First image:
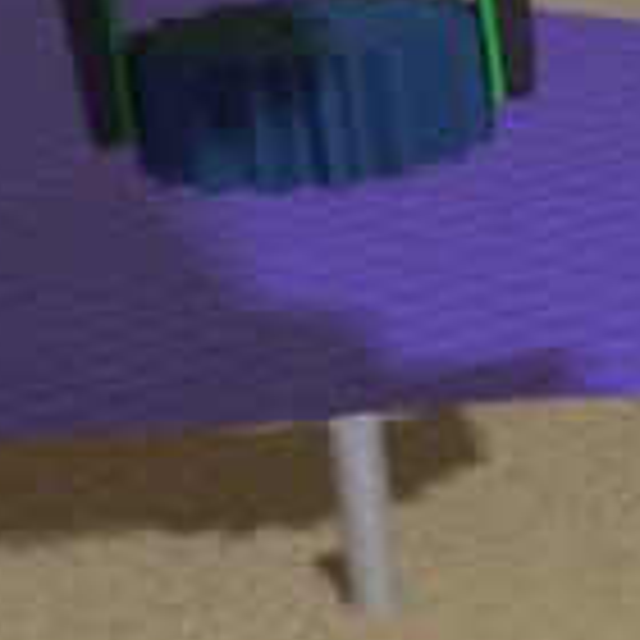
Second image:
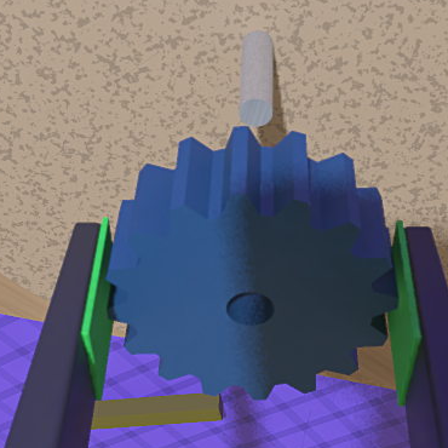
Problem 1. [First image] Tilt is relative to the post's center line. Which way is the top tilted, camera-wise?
Toward the camera.
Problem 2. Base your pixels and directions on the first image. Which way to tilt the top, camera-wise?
Away from the camera.
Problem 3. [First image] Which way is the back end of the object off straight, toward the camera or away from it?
Toward the camera, by 2.0°.
